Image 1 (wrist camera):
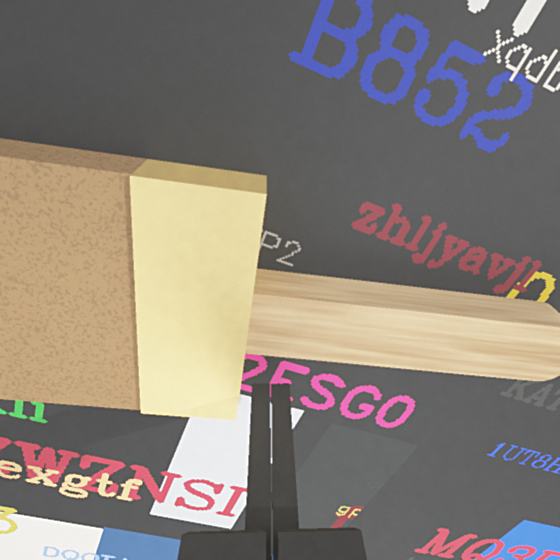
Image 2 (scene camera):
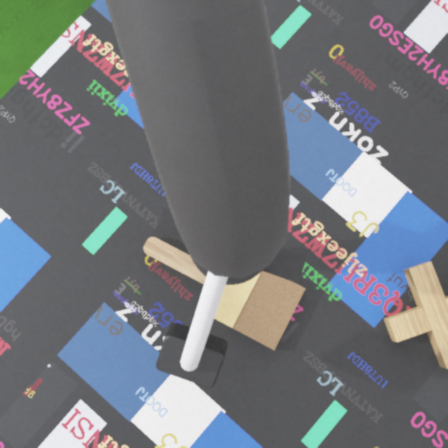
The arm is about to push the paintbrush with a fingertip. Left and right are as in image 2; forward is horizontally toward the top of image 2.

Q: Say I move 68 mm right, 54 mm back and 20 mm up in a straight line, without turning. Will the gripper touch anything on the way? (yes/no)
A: yes
